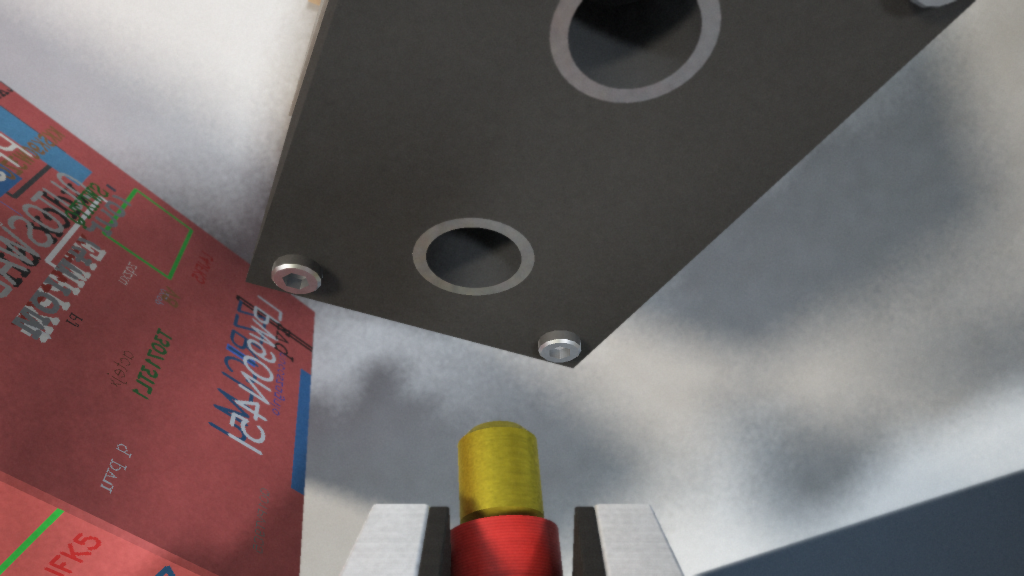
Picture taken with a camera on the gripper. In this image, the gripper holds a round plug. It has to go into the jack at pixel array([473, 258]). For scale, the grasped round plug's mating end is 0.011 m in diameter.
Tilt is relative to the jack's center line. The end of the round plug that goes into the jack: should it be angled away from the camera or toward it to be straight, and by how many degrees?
Away from the camera, 2°
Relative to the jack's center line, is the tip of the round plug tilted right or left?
left
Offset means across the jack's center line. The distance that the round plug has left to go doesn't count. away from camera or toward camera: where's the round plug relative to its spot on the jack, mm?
away from camera, 24.5 mm
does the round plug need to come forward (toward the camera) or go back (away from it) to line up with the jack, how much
forward, 24.5 mm
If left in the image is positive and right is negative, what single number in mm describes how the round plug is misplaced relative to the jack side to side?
-3.6 mm
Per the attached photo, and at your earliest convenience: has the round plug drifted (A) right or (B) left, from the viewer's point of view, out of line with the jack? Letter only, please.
A
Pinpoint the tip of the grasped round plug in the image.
(496, 432)
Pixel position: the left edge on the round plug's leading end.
(469, 433)
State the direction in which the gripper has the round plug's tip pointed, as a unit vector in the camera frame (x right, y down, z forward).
[-0.07, -0.81, 0.58]
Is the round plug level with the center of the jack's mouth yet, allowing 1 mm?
no
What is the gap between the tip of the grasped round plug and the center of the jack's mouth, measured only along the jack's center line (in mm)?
11.2
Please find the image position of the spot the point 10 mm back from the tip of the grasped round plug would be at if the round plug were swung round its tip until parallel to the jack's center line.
(495, 502)
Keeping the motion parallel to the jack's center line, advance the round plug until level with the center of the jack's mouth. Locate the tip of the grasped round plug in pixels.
(497, 363)
